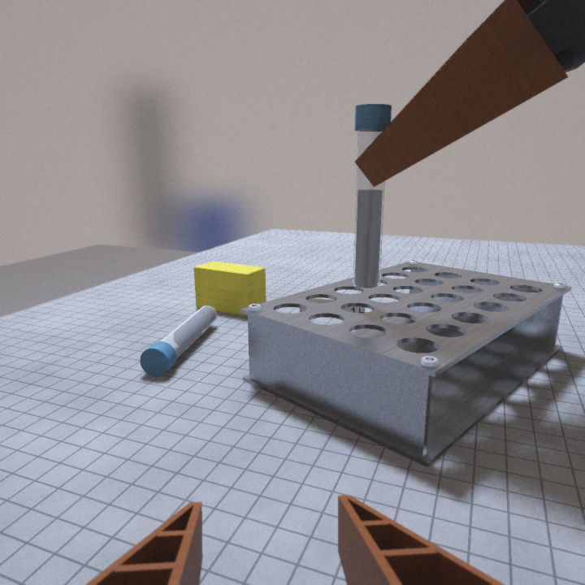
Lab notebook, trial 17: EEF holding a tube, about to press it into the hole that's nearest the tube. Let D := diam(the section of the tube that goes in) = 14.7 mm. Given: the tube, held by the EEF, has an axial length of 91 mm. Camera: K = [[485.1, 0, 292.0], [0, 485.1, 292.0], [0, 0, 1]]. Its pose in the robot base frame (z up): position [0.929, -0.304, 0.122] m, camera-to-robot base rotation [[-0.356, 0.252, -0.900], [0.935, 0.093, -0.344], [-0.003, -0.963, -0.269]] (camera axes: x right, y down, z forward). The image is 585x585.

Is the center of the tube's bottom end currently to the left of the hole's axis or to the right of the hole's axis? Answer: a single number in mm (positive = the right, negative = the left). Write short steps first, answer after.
Lower end at (366, 285), hole at (357, 307)
Gap along the axis ≈ 13.3 mm
Pushed straight in, it lands at (365, 308)
Its miss has a component of 8.1 px to the right
Scale that way ≈ 1.84 px/mm
Offset = 8.1 / 1.84 = 4.4 mm
Answer: 4.4
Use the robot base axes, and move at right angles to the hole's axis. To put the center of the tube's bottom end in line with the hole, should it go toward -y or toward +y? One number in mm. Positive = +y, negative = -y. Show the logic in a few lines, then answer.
Move to the right ≈ -4.4 mm, along [-0.22, 0.98, 0.00]
Move further from the camera ≈ 1.2 mm, along [-0.98, -0.22, 0.00]
y: -4.4 × 0.98 + 1.2 × -0.22 = -4.6 mm
Answer: -4.6
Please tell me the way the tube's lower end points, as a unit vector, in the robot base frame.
[0.02, 0.00, -1.00]
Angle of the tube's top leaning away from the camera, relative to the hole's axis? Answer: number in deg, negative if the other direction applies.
1
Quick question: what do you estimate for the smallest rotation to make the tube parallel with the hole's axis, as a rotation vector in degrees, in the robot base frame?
[0, 1, 0]
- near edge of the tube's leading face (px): (366, 288)
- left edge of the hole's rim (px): (340, 307)
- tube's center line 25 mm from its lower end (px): (368, 238)
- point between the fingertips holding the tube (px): (364, 173)
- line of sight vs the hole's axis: 73°
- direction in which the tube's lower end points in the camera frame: [0.00, 0.97, 0.25]
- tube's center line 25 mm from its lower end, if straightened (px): (368, 239)
